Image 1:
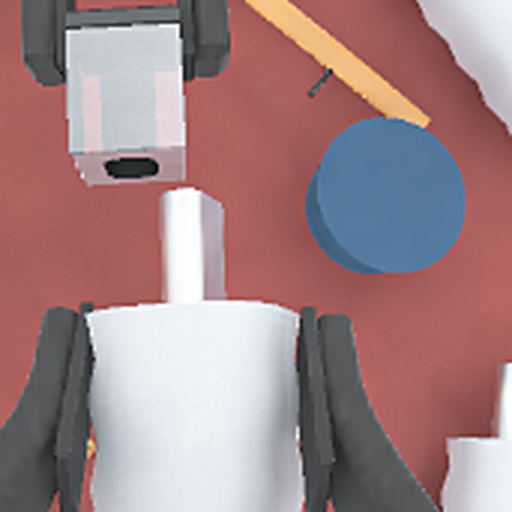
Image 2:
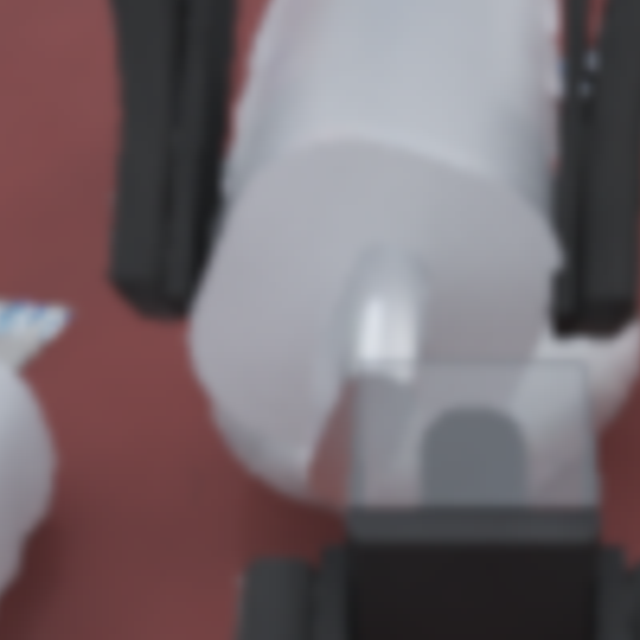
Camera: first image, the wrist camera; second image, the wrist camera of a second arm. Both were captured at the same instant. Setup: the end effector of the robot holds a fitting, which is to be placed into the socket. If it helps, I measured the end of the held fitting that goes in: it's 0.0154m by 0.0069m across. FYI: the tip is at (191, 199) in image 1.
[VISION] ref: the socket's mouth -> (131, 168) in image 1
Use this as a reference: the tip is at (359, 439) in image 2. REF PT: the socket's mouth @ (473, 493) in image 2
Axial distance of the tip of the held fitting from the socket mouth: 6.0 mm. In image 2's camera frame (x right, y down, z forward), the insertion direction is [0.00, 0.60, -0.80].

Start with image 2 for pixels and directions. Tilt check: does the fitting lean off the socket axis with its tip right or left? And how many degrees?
left, 1.1 degrees
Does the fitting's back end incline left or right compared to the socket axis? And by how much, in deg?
right, 1.1 degrees
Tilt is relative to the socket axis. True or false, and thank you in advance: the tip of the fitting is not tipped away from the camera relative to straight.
False
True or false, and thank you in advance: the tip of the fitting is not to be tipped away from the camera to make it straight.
True
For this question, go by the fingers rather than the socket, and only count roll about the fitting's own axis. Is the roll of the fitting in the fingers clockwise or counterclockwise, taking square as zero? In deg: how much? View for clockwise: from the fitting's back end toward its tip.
counterclockwise, 21.4 degrees
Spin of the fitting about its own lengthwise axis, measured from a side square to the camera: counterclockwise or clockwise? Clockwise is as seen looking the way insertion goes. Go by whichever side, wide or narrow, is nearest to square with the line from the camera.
counterclockwise
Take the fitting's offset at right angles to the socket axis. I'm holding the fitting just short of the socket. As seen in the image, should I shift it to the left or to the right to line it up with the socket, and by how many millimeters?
To the right, 9.7 mm
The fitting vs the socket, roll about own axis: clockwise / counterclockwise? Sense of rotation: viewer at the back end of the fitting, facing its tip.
counterclockwise
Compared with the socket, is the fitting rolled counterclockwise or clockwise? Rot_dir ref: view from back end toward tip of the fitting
counterclockwise
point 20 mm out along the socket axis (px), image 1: (137, 287)
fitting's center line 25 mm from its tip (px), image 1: (196, 351)
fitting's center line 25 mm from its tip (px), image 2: (376, 279)
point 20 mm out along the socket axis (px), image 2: (473, 368)
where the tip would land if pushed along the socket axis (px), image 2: (356, 479)
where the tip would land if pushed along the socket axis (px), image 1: (189, 163)
